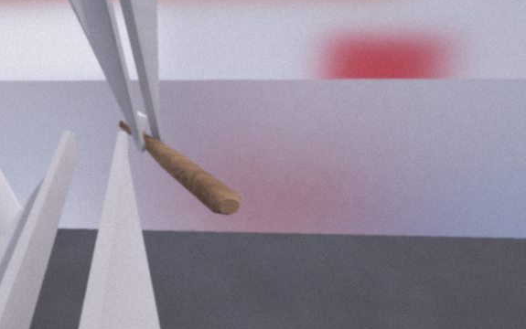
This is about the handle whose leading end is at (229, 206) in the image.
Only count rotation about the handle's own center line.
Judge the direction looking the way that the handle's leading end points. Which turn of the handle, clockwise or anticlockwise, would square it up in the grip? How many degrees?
29.5 degrees clockwise
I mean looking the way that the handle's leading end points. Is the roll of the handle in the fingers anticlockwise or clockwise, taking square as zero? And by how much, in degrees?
29.5 degrees anticlockwise
